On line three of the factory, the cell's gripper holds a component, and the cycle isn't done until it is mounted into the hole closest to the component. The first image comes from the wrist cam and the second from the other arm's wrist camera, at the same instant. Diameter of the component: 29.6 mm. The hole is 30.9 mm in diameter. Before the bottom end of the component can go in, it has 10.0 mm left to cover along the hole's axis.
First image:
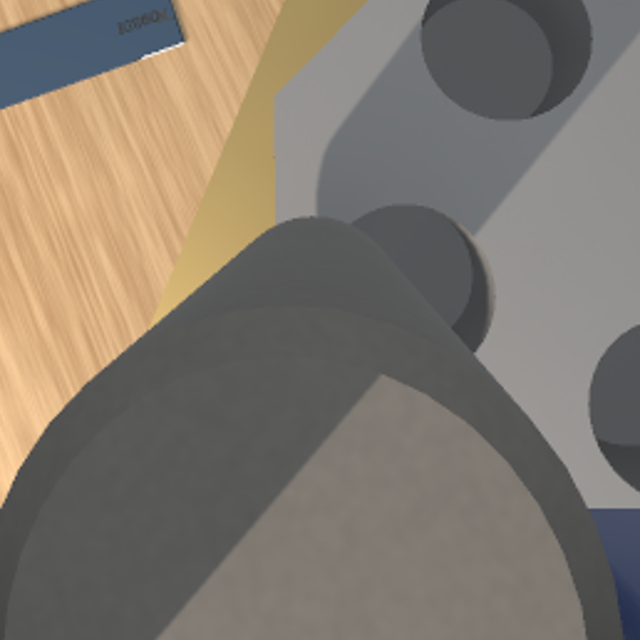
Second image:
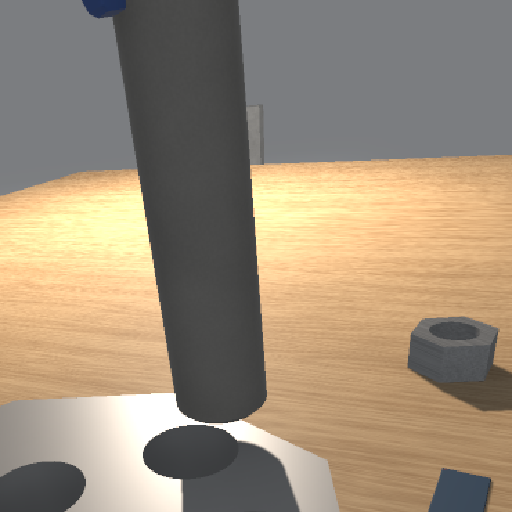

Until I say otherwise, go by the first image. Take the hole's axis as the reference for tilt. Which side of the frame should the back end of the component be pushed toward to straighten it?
Left

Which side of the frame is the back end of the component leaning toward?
Right

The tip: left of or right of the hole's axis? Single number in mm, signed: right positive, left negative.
-16.0

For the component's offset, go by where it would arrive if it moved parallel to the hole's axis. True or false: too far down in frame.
True
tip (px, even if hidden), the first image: (314, 304)
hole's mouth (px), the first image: (407, 291)
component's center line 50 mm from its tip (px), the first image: (311, 355)
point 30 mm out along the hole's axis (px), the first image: (414, 313)
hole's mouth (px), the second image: (190, 450)
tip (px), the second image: (221, 402)
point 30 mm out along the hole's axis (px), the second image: (181, 365)
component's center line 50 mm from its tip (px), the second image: (204, 252)
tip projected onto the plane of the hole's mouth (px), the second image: (223, 428)
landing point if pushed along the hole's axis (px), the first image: (317, 297)

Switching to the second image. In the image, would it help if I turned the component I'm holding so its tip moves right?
No

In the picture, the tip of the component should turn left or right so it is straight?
left
